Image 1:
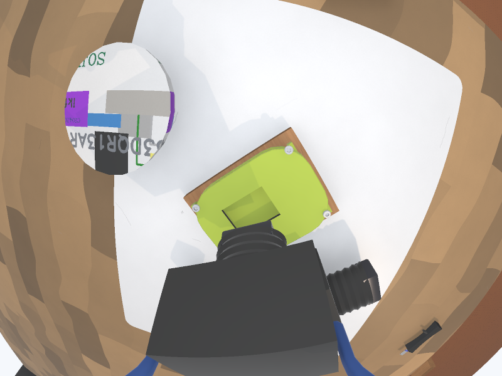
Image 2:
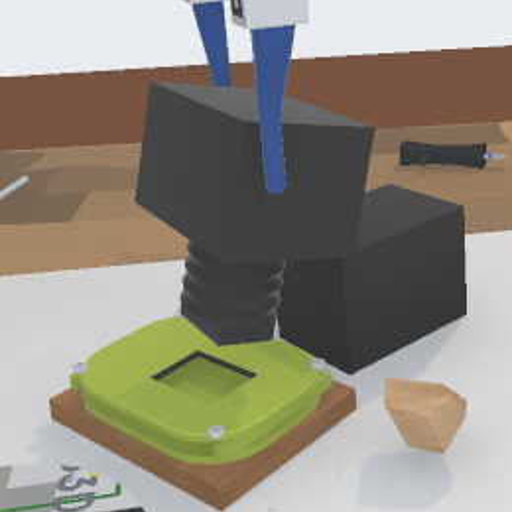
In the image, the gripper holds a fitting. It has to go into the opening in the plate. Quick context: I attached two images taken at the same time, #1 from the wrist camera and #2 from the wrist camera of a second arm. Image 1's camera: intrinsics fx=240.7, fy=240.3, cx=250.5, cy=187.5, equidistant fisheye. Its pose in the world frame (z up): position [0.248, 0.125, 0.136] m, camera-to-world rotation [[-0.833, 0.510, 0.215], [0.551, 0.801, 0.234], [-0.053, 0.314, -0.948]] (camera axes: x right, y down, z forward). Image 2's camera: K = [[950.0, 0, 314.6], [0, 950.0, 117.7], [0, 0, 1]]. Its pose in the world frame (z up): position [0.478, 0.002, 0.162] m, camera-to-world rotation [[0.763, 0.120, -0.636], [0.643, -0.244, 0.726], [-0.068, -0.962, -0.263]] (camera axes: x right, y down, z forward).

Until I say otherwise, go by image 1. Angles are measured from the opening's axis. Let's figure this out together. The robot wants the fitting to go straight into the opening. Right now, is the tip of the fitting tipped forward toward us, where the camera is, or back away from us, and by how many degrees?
Forward toward us, 13.7 degrees.

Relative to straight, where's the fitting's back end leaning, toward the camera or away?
It's leaning away from the camera.

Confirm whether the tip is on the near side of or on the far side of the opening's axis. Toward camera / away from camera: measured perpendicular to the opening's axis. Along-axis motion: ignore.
Far side

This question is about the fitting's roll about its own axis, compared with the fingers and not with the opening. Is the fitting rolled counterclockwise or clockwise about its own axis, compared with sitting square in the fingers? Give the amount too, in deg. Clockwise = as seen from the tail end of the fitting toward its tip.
Counterclockwise, 17.8 degrees

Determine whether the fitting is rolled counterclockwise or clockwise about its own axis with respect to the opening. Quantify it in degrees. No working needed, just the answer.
Clockwise, 16.1 degrees

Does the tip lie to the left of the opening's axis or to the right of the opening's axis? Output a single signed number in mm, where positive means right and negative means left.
1.9

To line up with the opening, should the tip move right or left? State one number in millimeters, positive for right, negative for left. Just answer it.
-1.9

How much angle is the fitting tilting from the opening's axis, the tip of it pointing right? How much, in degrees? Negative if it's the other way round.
-4.4
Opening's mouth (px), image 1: (250, 212)
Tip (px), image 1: (251, 237)
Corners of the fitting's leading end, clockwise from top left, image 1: (223, 231), (269, 220), (278, 243), (235, 253)
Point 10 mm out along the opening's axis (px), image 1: (249, 220)
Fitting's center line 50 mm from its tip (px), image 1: (252, 328)
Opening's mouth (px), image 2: (203, 376)
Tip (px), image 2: (225, 327)
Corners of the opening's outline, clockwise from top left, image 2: (149, 377), (197, 350), (258, 374), (210, 405)
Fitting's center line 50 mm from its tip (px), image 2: (249, 163)
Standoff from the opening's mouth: 13.6 mm
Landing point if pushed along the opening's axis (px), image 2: (229, 368)
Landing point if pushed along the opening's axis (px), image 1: (252, 225)
